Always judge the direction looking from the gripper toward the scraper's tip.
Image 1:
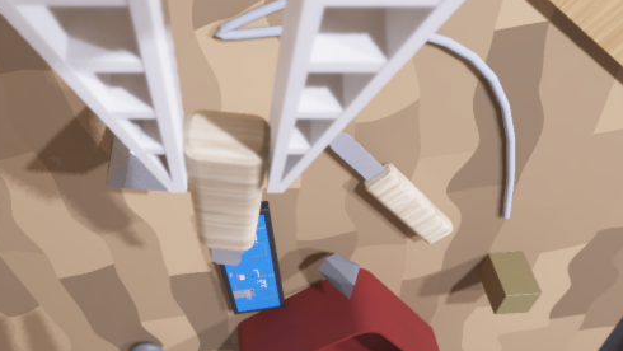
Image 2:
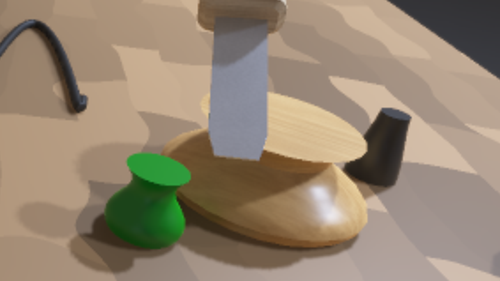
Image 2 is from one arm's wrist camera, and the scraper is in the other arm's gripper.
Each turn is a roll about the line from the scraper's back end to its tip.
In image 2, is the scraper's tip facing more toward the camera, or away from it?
toward

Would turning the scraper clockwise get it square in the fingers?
no

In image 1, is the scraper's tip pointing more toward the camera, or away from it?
away
